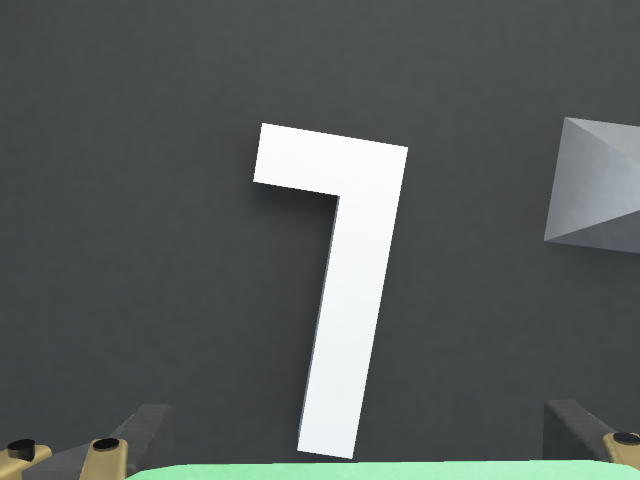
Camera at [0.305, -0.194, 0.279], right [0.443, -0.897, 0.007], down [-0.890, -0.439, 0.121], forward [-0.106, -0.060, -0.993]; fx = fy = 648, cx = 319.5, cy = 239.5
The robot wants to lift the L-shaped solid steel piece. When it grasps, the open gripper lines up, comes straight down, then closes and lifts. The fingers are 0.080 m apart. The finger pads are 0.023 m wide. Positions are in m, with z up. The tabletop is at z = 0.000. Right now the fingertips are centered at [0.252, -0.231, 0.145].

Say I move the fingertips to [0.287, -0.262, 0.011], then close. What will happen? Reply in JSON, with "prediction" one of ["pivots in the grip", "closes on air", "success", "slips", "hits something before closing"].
{"prediction": "hits something before closing"}

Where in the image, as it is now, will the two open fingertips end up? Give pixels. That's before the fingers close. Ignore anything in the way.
[346, 273] and [536, 271]

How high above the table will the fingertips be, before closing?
0.011 m

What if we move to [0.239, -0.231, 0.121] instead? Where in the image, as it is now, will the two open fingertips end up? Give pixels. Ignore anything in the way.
[172, 463] and [485, 459]
